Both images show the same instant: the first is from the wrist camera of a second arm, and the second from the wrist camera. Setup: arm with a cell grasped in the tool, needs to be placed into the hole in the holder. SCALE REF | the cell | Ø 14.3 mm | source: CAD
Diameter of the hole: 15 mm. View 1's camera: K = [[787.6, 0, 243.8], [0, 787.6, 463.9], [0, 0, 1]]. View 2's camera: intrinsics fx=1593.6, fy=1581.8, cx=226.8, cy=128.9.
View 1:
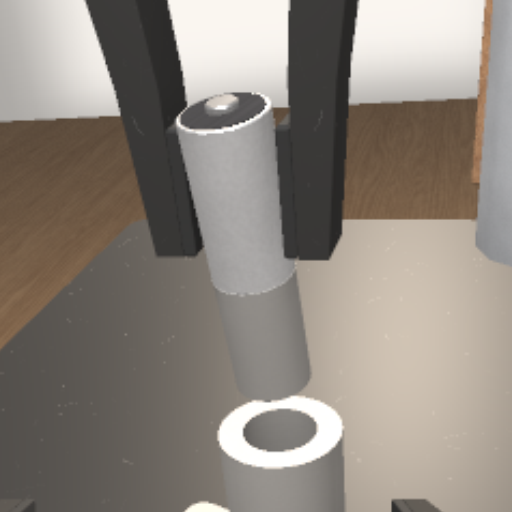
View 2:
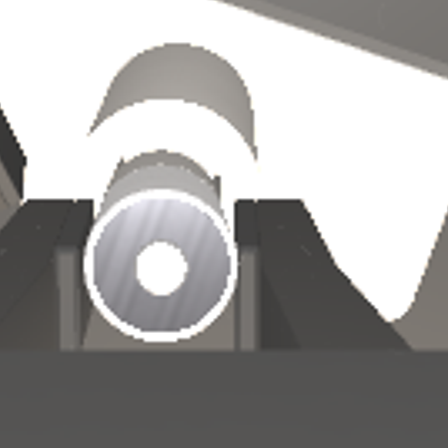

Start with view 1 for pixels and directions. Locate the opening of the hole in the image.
[279, 429]
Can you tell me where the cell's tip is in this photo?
[274, 378]
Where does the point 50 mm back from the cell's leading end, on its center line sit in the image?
[222, 110]
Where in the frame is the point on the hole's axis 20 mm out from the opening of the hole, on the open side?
[272, 340]
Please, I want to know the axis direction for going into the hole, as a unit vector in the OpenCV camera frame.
[0.10, 0.79, 0.60]
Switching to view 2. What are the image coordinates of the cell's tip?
[161, 206]
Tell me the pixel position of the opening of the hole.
[165, 192]
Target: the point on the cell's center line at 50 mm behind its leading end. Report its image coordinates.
[161, 265]
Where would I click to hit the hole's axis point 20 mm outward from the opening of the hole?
[159, 231]
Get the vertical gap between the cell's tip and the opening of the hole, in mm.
12.6 mm
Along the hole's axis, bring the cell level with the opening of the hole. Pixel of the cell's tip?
[165, 183]
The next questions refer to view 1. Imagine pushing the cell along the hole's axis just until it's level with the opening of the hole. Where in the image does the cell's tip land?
[278, 433]
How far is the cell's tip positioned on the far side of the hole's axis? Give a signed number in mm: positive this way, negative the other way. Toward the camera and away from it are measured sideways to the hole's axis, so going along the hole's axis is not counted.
-1.2
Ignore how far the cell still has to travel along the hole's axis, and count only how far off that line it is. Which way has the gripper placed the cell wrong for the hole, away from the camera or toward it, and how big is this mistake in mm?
Toward the camera, 1.2 mm.
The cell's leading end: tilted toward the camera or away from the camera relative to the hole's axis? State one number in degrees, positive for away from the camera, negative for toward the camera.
7
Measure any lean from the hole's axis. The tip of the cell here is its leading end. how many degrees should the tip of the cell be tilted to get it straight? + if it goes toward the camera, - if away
+7°
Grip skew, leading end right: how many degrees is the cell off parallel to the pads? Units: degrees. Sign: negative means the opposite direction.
2
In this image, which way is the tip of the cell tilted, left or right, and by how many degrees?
Right, 5 degrees
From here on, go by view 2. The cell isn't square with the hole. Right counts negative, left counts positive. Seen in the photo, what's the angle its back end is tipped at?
-2°
